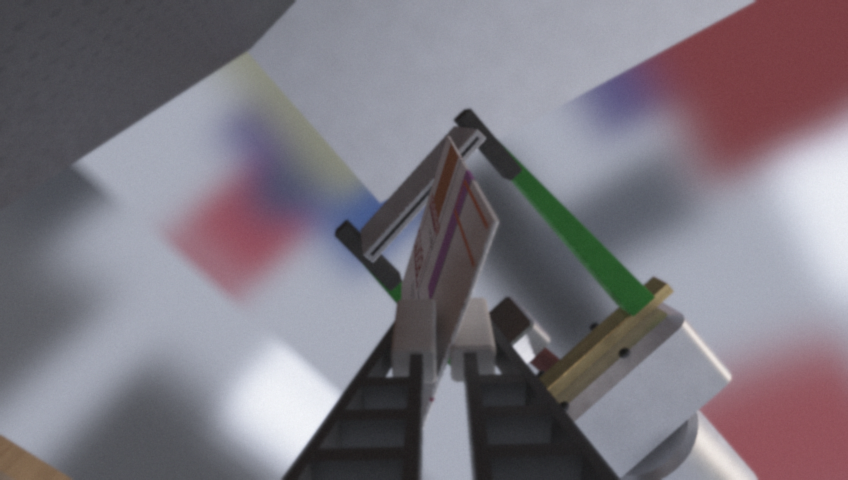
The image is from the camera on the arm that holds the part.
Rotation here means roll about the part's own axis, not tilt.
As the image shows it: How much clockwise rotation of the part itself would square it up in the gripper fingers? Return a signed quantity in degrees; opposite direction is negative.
-18.7
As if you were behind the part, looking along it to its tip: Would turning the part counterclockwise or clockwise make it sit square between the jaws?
counterclockwise
